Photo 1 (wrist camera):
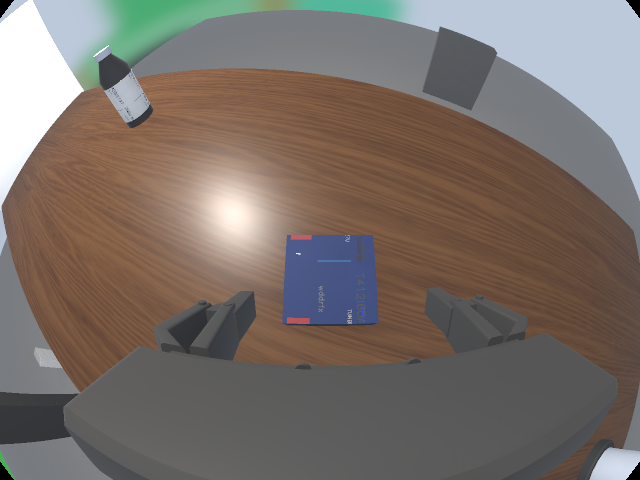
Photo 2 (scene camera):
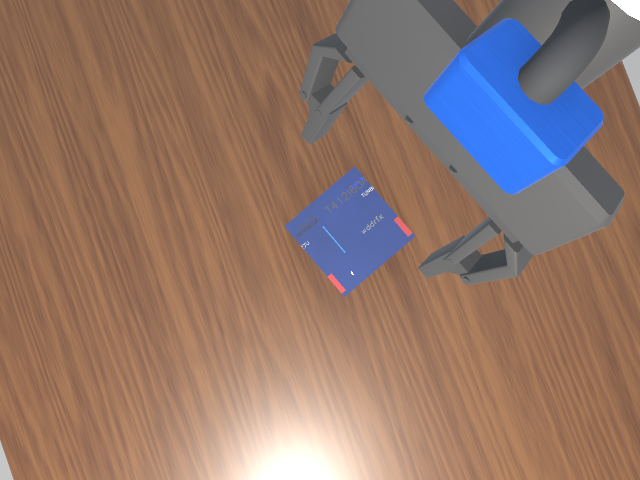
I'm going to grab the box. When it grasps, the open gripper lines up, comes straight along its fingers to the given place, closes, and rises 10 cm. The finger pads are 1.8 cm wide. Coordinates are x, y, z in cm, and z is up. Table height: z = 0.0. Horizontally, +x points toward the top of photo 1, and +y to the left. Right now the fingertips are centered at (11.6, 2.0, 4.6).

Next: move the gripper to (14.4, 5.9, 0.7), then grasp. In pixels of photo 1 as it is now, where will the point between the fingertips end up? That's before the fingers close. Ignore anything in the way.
(290, 277)

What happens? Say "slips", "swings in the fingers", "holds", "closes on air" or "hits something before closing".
hits something before closing

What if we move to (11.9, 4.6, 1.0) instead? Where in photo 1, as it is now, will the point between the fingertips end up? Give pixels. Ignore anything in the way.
(304, 308)

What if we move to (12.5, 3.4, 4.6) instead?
(320, 292)

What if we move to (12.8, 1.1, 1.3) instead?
(351, 295)

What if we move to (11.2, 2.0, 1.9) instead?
(340, 316)

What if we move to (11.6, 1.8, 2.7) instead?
(344, 309)

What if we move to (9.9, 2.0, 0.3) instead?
(339, 334)

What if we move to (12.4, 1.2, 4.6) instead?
(356, 293)
